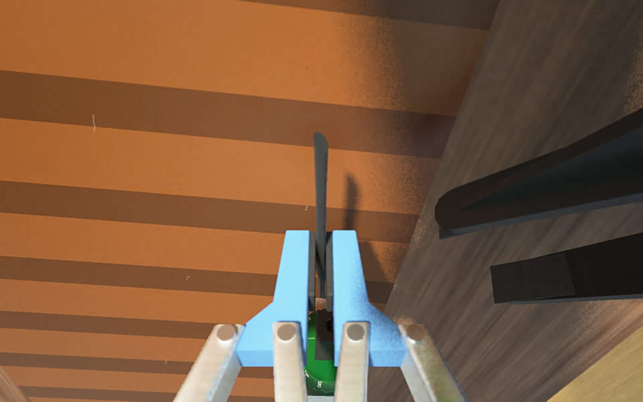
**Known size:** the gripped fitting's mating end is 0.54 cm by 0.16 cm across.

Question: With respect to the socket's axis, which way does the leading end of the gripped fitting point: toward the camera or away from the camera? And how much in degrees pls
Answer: 4° away

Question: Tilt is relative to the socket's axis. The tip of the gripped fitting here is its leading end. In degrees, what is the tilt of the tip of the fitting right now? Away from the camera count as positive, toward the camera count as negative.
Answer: +4°

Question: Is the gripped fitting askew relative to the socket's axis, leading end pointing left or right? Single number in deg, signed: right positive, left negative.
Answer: +3

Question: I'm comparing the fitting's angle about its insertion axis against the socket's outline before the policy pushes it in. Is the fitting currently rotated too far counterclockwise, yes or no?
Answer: Yes.

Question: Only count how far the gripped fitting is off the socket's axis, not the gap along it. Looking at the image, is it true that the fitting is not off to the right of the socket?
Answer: Yes

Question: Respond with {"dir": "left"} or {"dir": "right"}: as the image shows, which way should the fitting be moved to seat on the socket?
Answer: {"dir": "right"}
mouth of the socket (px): (329, 325)
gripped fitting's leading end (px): (321, 293)
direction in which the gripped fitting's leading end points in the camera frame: [0.00, 0.72, 0.70]
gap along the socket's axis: 21.1 mm
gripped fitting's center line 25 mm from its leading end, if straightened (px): (325, 247)
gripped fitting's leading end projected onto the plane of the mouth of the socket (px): (317, 325)
